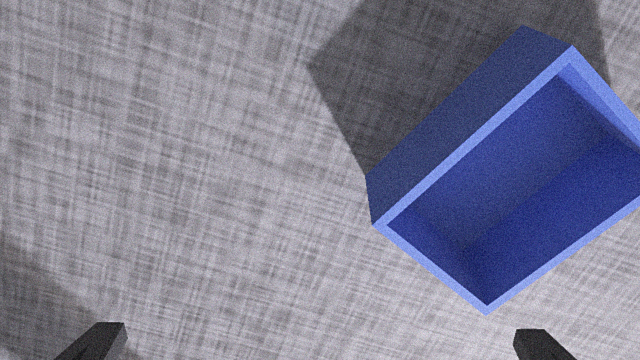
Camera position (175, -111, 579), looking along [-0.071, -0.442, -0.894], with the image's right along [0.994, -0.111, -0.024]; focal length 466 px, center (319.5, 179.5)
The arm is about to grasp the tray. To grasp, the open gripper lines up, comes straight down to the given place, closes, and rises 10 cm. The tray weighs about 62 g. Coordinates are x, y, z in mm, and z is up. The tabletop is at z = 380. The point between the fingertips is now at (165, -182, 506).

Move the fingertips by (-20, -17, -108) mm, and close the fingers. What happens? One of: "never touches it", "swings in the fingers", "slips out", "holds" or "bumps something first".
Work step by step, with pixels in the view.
Open fingertips: (191, 179) and (378, 181)
Their height above the table: 19 mm
Way in: a finger hits the tray at (385, 212).
Answer: bumps something first
